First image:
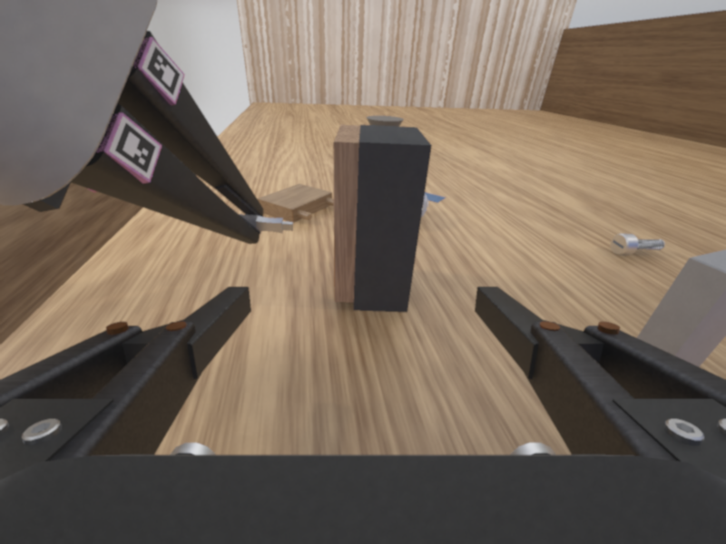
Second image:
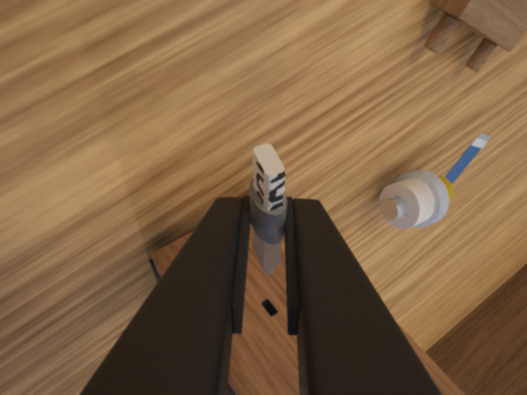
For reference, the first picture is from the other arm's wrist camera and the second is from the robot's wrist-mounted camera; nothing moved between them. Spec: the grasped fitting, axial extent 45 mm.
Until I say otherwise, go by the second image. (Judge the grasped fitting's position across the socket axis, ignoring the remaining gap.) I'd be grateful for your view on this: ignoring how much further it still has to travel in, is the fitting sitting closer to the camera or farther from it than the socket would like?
closer
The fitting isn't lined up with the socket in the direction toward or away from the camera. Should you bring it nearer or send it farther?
Farther
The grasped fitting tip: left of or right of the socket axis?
Left
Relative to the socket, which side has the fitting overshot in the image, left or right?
Left
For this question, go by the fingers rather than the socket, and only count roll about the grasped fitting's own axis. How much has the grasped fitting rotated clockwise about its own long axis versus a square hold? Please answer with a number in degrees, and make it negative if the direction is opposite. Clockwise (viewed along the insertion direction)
-24
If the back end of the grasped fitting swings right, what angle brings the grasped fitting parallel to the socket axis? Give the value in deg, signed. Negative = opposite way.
-1
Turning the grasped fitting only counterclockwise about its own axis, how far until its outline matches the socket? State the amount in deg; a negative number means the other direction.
+13
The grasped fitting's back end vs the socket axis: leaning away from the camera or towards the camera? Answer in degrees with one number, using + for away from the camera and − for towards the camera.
-4
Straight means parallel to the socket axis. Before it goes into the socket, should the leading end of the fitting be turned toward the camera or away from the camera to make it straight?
toward
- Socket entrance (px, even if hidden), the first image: (336, 227)
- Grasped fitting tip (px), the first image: (292, 226)
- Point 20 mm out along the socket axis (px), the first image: (304, 226)
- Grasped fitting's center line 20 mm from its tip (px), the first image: (260, 224)
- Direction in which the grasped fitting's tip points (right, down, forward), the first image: [0.99, 0.07, 0.08]
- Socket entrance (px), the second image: (269, 307)
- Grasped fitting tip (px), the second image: (266, 265)
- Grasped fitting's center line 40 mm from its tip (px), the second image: (268, 175)
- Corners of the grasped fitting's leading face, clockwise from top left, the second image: (258, 259), (266, 256), (274, 272), (266, 275)
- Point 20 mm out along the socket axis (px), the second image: (270, 276)
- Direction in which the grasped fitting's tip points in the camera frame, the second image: [-0.01, 0.58, 0.81]
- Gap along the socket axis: 27.2 mm
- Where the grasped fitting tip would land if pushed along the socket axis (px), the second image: (266, 309)
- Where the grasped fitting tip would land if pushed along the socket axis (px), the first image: (336, 228)
